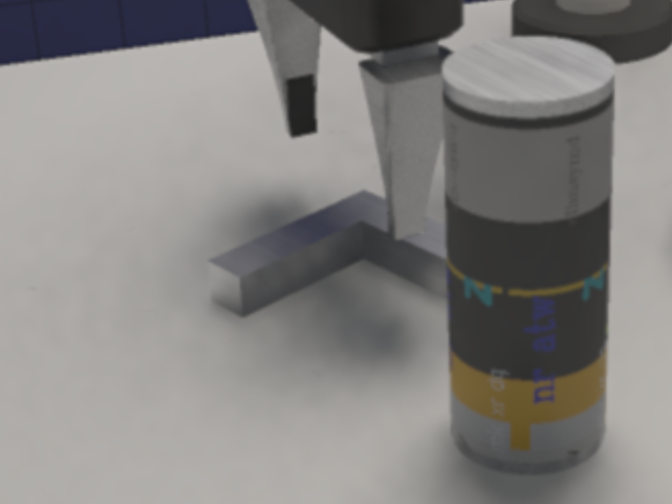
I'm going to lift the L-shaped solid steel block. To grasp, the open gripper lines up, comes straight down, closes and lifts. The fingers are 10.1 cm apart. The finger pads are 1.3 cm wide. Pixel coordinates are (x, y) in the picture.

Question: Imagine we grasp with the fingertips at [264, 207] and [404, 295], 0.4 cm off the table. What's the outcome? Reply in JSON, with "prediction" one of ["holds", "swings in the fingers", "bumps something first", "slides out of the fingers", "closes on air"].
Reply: {"prediction": "holds"}
